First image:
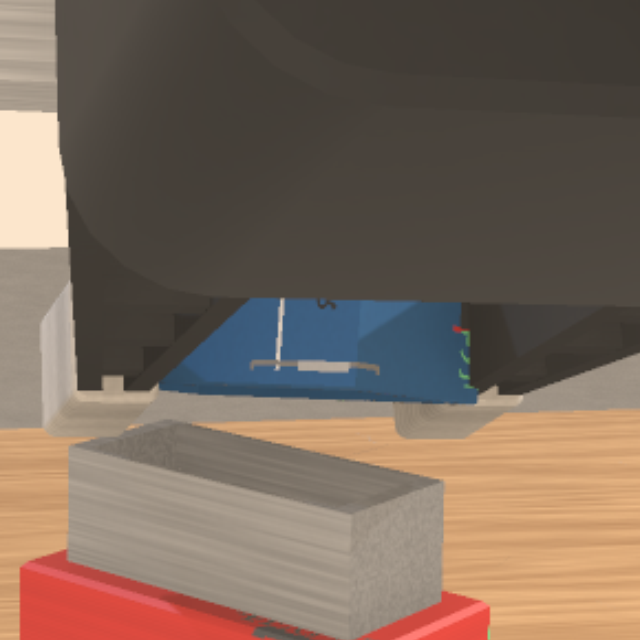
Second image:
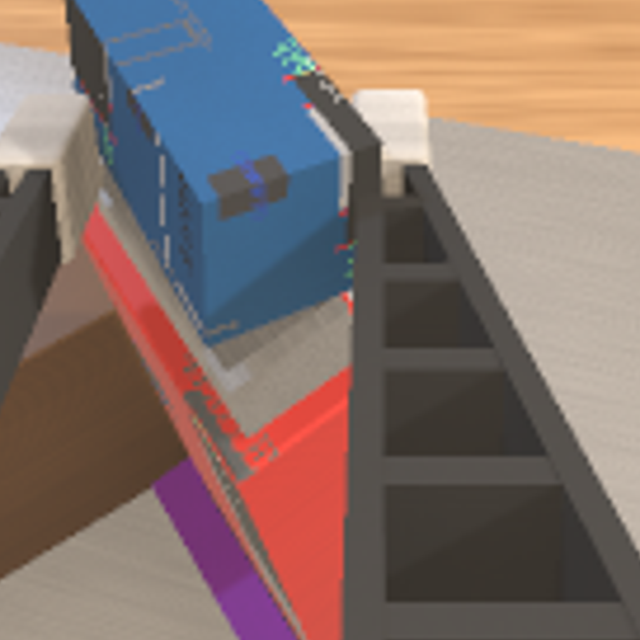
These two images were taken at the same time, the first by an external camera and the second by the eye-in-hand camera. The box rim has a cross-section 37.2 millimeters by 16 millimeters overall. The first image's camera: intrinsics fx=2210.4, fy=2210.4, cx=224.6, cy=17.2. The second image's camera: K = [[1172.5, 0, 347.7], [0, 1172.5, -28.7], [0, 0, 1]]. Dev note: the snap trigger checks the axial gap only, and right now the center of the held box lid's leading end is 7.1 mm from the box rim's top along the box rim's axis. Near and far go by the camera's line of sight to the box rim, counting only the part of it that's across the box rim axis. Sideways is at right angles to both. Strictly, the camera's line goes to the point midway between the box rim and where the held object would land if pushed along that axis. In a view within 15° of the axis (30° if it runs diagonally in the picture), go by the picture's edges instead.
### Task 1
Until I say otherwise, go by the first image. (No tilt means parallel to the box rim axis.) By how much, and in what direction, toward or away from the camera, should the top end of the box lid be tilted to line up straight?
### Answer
16° toward the camera
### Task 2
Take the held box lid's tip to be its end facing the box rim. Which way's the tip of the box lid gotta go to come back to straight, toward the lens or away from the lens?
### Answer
Away
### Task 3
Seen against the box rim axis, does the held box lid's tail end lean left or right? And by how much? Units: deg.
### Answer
3 deg right
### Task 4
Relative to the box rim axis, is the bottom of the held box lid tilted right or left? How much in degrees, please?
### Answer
3 deg left
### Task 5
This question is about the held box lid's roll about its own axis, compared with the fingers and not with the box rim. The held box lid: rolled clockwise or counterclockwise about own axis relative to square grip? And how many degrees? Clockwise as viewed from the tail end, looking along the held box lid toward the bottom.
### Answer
30 deg counterclockwise
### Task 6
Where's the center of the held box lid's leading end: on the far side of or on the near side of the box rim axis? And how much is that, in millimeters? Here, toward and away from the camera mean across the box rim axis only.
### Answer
1 mm to the far side
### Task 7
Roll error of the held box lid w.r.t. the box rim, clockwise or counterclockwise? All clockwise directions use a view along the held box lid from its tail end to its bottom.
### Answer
clockwise
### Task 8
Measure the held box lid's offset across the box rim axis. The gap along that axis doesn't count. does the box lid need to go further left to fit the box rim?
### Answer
yes
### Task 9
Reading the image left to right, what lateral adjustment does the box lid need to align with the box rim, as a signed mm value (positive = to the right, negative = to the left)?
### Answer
-2 mm
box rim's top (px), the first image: [251, 462]
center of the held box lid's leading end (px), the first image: [269, 392]
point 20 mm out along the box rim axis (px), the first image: [255, 272]
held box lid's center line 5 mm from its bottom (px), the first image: [272, 344]
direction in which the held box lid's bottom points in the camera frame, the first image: [-0.08, 0.98, -0.21]
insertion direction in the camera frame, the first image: [-0.02, 1.00, 0.07]
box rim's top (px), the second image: [205, 231]
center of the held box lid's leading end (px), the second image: [212, 192]
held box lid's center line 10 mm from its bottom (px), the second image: [210, 125]
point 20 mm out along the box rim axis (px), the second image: [171, 134]
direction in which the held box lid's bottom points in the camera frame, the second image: [-0.04, 0.84, 0.55]
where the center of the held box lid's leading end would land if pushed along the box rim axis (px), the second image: [223, 224]
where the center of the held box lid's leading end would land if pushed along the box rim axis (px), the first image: [268, 459]
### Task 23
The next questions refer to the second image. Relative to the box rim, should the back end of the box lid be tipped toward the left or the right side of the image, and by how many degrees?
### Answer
Toward the left side, 12 degrees
